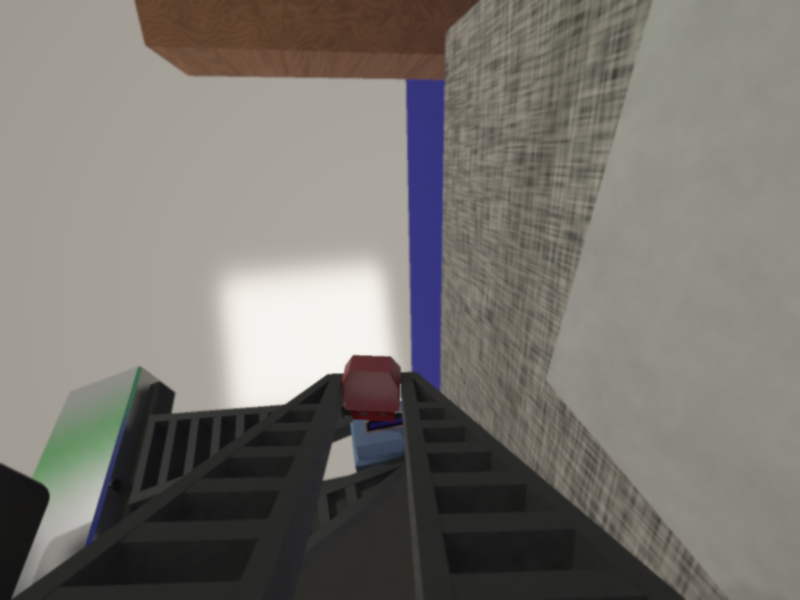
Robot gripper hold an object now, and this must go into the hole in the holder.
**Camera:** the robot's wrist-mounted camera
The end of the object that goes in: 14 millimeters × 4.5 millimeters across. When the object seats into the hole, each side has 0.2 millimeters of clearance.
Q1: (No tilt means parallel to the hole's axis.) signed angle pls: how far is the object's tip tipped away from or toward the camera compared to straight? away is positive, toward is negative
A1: -2°
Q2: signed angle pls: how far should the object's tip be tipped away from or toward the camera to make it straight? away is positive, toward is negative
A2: +2°
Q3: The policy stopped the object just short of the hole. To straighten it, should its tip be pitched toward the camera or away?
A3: Its tip should be pitched away from the camera.
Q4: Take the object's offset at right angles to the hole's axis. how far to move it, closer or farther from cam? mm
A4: closer, 0.7 mm
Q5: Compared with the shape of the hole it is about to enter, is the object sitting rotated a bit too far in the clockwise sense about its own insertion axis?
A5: Yes
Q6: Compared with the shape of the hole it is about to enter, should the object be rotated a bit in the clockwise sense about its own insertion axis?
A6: No
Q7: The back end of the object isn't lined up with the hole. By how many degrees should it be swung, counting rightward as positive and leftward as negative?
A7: -2°
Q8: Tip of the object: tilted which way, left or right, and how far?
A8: 2° to the left
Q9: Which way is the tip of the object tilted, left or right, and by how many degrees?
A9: Left, 2 degrees
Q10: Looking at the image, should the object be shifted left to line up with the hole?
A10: No
